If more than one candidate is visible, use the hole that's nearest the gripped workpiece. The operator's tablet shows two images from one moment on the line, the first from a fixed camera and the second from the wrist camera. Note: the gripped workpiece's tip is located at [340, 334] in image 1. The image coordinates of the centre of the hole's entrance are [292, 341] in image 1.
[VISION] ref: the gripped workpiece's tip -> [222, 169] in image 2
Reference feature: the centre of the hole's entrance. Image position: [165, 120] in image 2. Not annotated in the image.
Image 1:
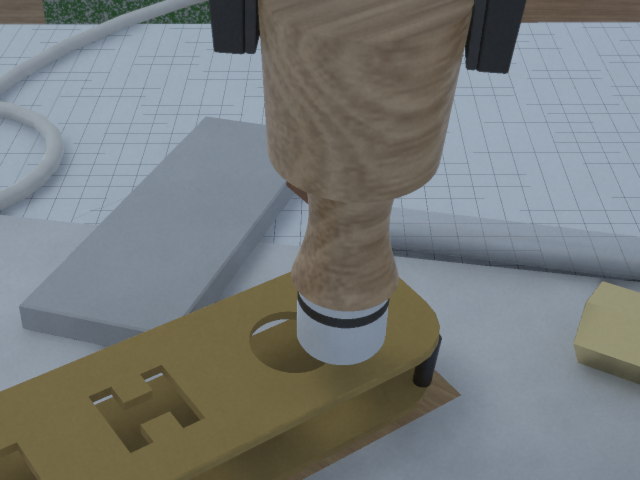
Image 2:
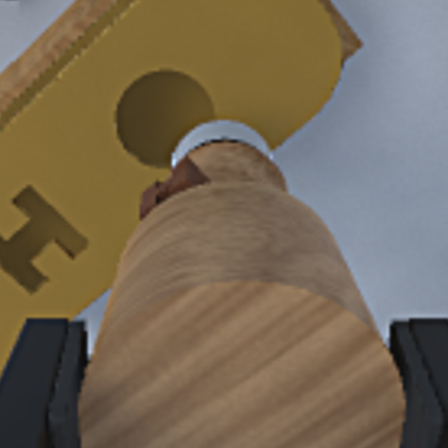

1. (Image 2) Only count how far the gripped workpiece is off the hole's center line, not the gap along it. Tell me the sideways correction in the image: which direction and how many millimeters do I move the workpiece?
Left, 10 mm
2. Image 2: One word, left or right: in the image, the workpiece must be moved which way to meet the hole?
left
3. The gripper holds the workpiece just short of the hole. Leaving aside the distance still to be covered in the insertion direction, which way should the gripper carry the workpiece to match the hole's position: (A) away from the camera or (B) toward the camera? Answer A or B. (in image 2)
B
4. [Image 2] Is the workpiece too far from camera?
Yes
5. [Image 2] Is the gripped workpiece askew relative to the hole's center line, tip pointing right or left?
Right
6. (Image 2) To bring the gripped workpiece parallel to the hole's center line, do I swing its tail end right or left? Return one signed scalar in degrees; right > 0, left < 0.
3.6
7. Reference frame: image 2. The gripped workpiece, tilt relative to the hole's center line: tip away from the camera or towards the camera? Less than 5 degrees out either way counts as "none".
none
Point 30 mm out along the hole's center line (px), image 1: [303, 247]
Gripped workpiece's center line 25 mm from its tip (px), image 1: [346, 252]
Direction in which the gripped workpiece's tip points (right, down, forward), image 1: [-0.04, 0.77, 0.64]
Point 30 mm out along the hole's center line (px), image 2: [171, 172]
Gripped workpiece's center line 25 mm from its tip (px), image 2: [225, 218]
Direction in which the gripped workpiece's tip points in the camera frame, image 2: [0.00, -0.53, 0.85]
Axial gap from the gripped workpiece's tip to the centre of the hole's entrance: 11 mm
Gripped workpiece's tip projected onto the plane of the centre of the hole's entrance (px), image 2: [217, 150]
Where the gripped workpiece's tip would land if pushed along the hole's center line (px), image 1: [335, 367]
